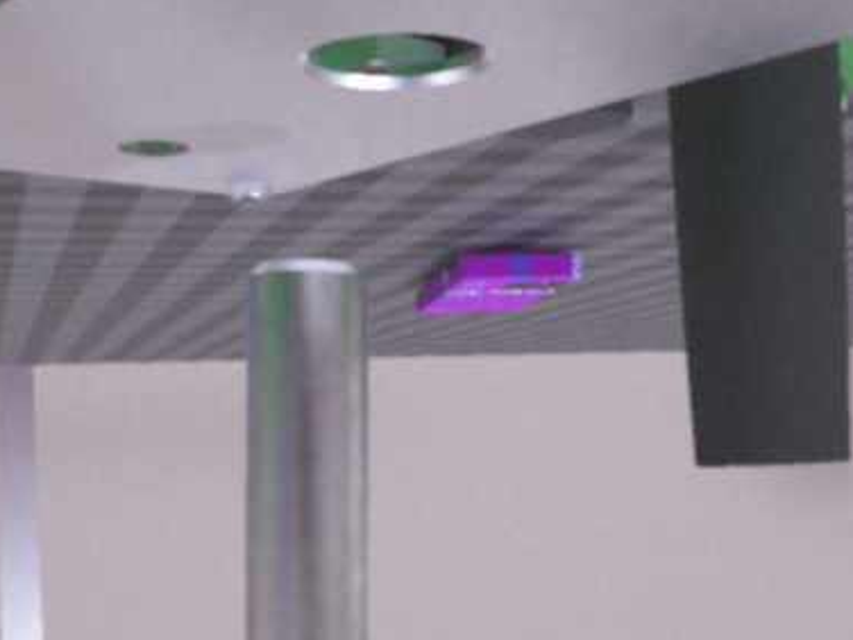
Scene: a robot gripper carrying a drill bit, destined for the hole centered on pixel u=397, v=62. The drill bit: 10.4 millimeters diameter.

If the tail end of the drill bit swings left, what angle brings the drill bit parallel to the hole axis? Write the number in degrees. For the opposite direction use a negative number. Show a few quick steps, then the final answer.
Leading end at (308, 267)
20 mm back along its center line: (307, 500)
If it were straight, that would be at (317, 500)
The difference has a component of 9.8 px left
At about 11.81 px/mm, that's 9.8 / 11.81 = 0.8 mm
Its tail end leans asin(0.8 / 20) = 2° that way, so its leading end points right
Answer: -2

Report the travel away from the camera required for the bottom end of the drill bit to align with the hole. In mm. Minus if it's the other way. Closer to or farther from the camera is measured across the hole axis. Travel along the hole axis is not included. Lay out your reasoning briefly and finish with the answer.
Leading end at (308, 267), hole at (397, 62)
Gap along the axis ≈ 12.5 mm
Pushed straight in, it lands at (302, 123)
Its miss has a component of 58.1 px farther from the camera
Scale that way ≈ 3.17 px/mm
Offset = 58.1 / 3.17 = 18.3 mm
Answer: -18.3

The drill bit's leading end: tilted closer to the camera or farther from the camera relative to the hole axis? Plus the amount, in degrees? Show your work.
If it were straight, the drill bit would be seen about 83° from end-on
It's seen about 81° from end-on
Its tail end leans 83 - 81 = 2° closer to the camera, so its leading end points farther from the camera
Answer: Farther, 2 degrees

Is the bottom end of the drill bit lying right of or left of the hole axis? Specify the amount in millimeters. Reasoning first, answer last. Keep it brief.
Leading end at (308, 267), hole at (397, 62)
Gap along the axis ≈ 12.5 mm
Pushed straight in, it lands at (302, 123)
Its miss has a component of 96.3 px left
Scale that way ≈ 12.57 px/mm
Offset = 96.3 / 12.57 = 7.7 mm
Answer: Left, 7.7 mm
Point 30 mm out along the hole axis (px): (414, 471)
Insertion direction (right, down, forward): [-0.04, -1.00, 0.03]
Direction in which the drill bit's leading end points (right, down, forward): [0.00, -1.00, 0.07]
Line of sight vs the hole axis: 74 degrees
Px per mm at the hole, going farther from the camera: 3.8
